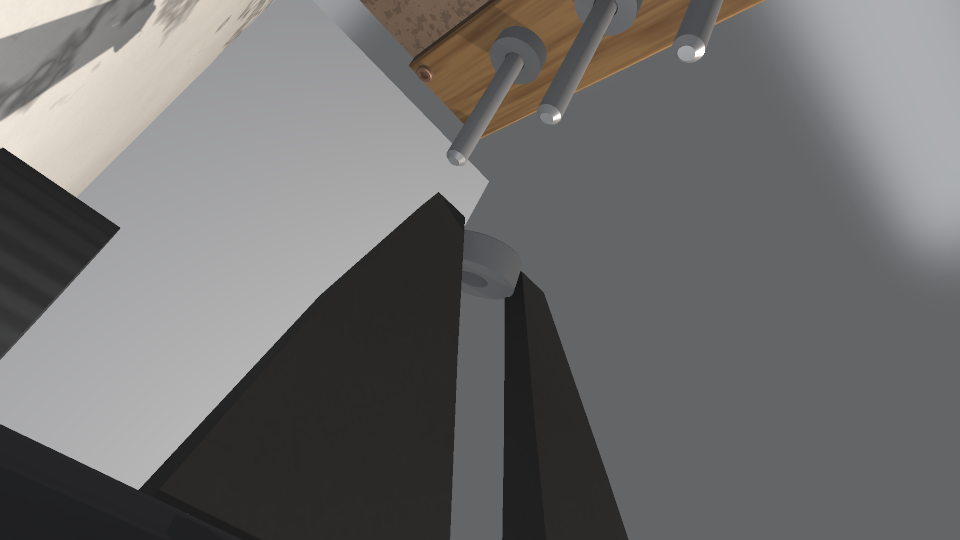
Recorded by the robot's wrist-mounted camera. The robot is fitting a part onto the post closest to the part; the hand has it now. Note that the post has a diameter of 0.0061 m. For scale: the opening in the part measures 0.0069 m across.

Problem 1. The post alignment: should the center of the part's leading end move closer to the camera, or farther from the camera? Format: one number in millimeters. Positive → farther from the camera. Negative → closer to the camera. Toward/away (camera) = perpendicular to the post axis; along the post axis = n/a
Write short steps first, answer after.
Leading end at [480, 252], post at [546, 118]
Gap along the axis ≈ 41.2 mm
Pushed straight on, it lands at [551, 116]
Its miss has a component of 3.6 px closer to the camera
Scale that way ≈ 3.08 px/mm
Offset = 3.6 / 3.08 = 1.2 mm
So: 1.2
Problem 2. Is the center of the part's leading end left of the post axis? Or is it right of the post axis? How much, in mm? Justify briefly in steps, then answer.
Leading end at [480, 252], post at [546, 118]
Gap along the axis ≈ 41.2 mm
Pushed straight on, it lands at [551, 116]
Its miss has a component of 3.3 px right
Scale that way ≈ 4.25 px/mm
Offset = 3.3 / 4.25 = 0.8 mm
So: right, 0.8 mm
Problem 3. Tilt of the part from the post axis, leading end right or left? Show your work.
Leading end at [480, 252]
10 mm back along its center line: [465, 296]
If it were straight, that would be at [459, 291]
The difference has a component of 6.7 px right
At about 5.16 px/mm, that's 6.7 / 5.16 = 1.3 mm
Its back end leans asin(1.3 / 10) = 7° that way, so its leading end points left
So: left
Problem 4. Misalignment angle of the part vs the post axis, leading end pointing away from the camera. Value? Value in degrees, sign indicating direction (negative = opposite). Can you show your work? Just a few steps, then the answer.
If it were straight, the part would be seen about 60° from end-on
It's seen about 66° from end-on
Its back end leans 66 - 60 = 6° farther from the camera, so its leading end points closer to the camera
So: -6
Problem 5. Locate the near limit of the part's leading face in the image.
[490, 235]
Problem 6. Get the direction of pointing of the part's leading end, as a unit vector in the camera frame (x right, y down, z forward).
[0.30, -0.87, 0.38]
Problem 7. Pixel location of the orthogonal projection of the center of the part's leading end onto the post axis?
[475, 252]
